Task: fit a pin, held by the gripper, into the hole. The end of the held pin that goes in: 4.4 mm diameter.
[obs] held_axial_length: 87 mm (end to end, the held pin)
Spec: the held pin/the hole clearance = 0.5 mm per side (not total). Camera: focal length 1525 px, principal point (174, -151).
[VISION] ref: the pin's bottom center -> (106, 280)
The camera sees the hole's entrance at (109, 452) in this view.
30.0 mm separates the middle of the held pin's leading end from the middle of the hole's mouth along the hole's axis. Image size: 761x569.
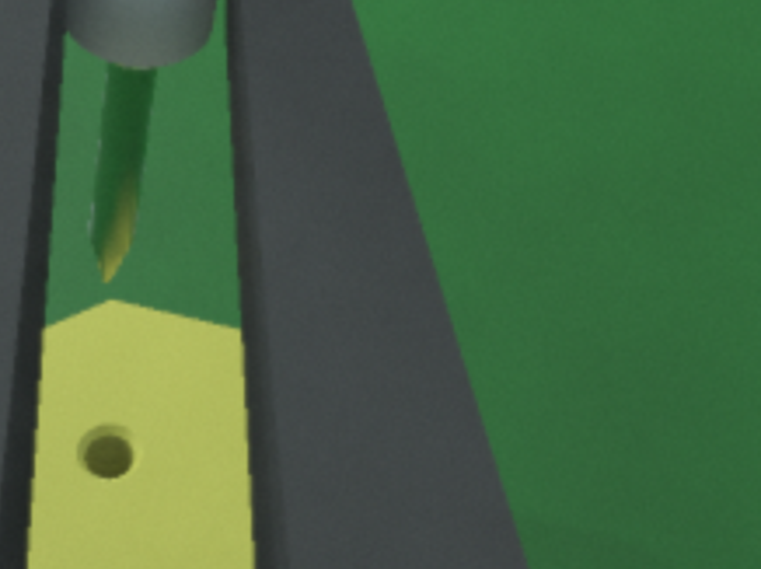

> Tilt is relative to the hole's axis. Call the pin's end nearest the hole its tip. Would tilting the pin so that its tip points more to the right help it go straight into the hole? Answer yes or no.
yes
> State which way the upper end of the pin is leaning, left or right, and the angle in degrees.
Right, 5 degrees
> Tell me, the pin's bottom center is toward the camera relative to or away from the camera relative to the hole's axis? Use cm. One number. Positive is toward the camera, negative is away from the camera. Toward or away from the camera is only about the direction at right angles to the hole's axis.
0.3
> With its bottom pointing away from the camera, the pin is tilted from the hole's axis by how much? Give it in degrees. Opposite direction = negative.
1
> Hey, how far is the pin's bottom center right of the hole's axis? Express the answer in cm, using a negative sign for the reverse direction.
0.0
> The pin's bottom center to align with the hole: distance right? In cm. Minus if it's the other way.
0.0
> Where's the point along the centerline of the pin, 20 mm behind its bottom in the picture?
(124, 127)
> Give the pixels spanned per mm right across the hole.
9.3
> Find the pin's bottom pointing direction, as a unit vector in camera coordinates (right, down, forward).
[-0.11, 0.83, 0.55]
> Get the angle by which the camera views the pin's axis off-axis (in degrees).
41
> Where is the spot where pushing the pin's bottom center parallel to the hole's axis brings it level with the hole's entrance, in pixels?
(108, 472)
